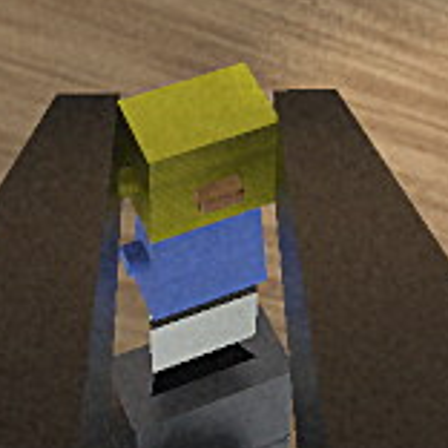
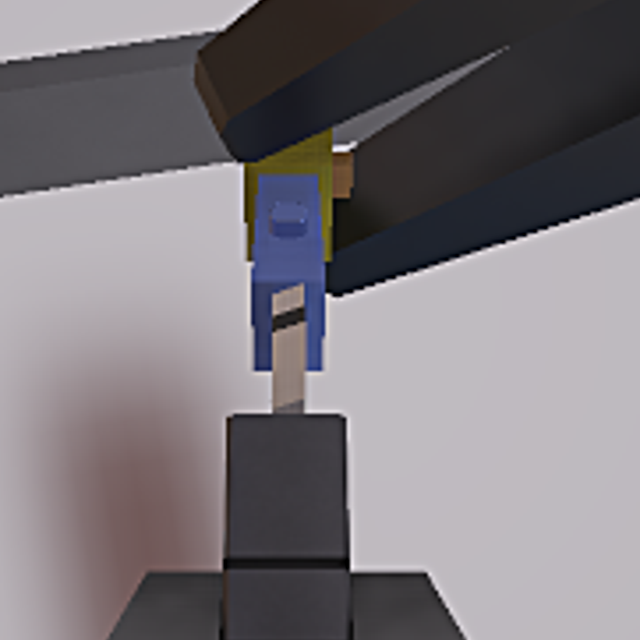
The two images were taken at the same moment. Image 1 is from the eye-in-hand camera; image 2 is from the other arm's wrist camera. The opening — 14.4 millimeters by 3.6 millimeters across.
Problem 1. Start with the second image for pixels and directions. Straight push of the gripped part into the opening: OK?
Yes. It's lined up and straight, so push it straight in.
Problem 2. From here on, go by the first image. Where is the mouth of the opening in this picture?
[199, 365]
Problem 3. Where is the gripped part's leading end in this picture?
[199, 344]
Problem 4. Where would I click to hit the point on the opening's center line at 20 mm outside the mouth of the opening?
[197, 268]
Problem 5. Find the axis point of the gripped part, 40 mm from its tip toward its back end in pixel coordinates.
[198, 125]
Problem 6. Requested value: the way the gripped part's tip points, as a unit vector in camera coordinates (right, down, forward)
[0.00, 0.77, 0.63]
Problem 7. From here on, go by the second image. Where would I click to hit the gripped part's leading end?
[288, 439]
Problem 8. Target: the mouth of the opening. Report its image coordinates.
[286, 481]
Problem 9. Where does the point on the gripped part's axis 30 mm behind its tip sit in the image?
[288, 209]
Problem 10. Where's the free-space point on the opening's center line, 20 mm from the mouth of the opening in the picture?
[286, 316]
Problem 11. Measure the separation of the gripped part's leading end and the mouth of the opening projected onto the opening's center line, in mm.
5 mm
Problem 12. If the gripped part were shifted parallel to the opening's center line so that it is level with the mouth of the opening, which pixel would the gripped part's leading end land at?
[288, 481]
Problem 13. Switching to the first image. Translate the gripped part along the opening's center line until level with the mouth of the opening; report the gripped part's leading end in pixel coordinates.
[199, 366]
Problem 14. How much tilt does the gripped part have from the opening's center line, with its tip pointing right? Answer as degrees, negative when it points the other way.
0
